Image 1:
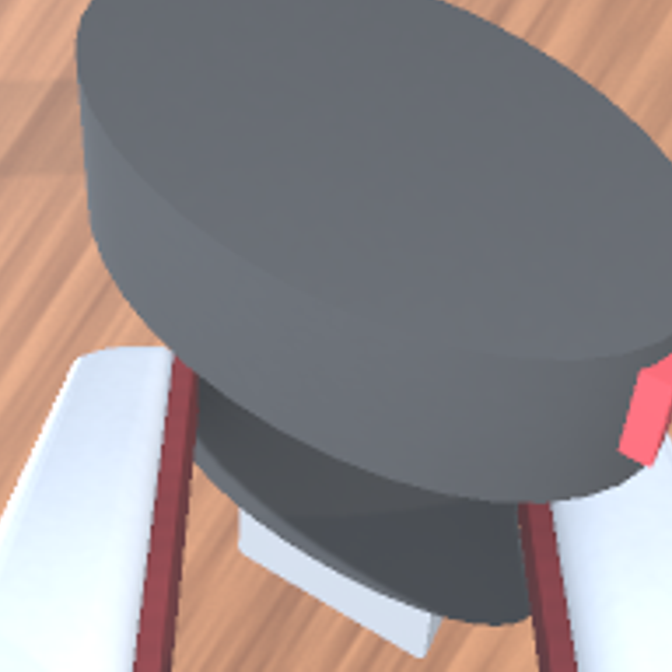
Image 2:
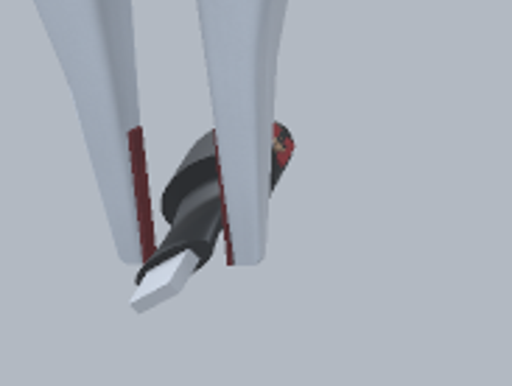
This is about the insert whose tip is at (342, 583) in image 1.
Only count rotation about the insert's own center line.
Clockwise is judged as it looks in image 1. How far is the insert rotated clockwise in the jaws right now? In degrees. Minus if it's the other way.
31
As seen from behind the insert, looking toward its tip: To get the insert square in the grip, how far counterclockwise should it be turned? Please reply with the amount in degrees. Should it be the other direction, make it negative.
31
